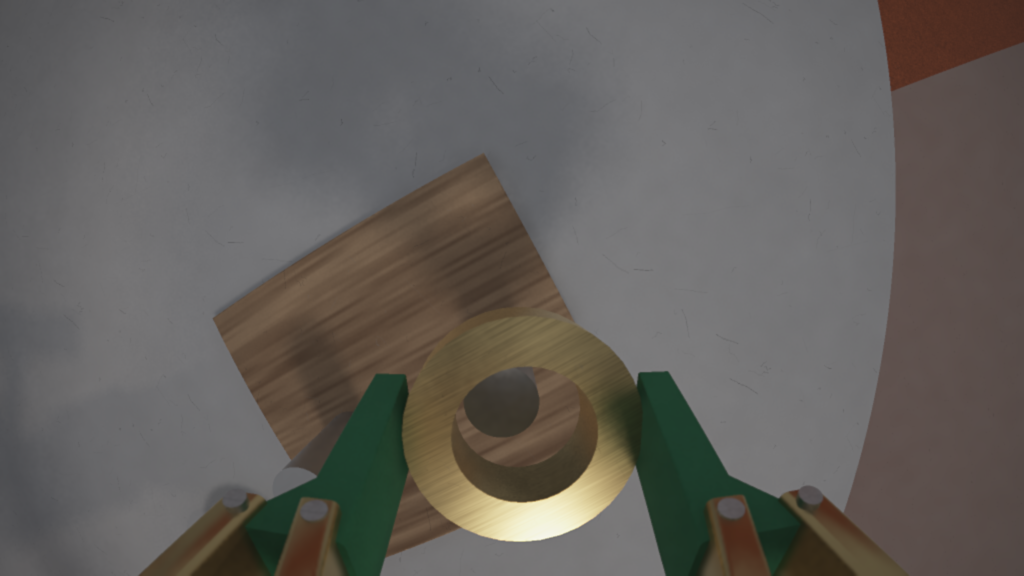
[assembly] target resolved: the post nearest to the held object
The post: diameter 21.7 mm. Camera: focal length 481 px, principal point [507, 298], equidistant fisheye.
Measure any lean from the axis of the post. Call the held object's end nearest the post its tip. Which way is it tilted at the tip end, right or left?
left

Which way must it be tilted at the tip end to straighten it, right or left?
right

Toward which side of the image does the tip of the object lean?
Left

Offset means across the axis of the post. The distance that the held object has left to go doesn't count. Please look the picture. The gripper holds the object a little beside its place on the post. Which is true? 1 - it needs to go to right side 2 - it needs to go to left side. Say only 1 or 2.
2

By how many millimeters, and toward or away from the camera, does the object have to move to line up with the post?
2 mm away from the camera.

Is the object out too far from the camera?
No
